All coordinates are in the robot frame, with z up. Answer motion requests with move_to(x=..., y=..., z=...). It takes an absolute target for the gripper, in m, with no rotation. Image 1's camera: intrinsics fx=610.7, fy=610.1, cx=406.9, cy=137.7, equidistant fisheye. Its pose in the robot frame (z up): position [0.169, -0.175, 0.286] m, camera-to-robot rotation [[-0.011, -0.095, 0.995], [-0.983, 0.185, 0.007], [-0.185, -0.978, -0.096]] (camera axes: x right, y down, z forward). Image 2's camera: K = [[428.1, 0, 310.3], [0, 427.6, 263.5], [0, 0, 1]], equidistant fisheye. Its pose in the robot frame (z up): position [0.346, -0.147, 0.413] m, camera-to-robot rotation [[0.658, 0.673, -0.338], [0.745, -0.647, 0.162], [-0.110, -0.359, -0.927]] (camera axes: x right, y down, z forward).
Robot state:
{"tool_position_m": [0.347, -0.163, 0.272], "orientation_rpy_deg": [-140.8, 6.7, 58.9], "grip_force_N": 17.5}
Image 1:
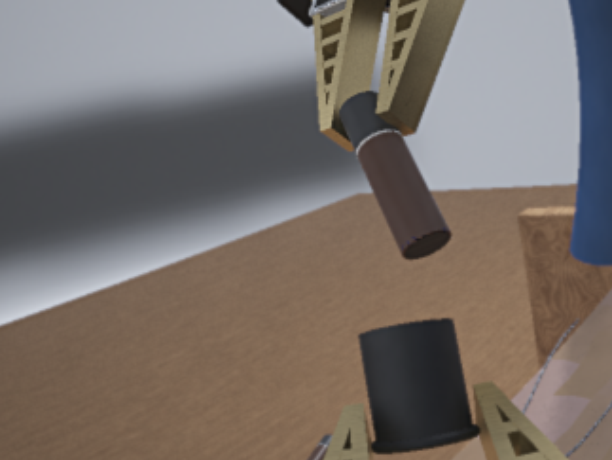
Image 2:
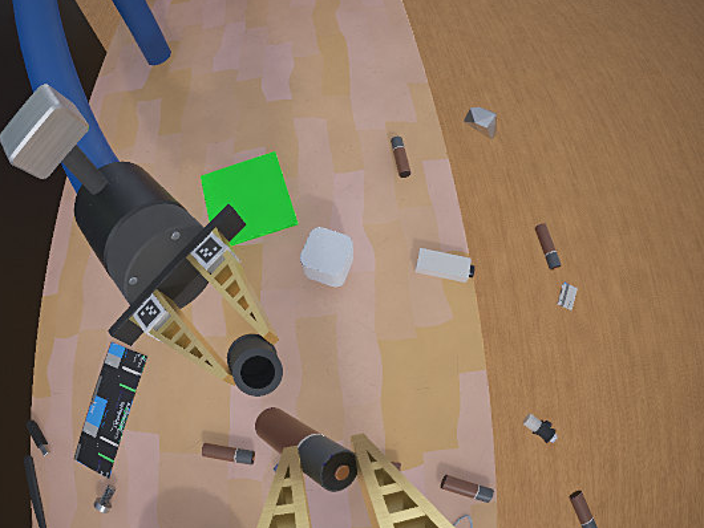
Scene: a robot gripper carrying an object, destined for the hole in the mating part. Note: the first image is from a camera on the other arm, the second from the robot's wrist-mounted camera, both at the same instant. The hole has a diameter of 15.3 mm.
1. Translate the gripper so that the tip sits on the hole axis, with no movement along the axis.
move_to(x=0.335, y=-0.155, z=0.279)
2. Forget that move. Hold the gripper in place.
move_to(x=0.347, y=-0.163, z=0.272)
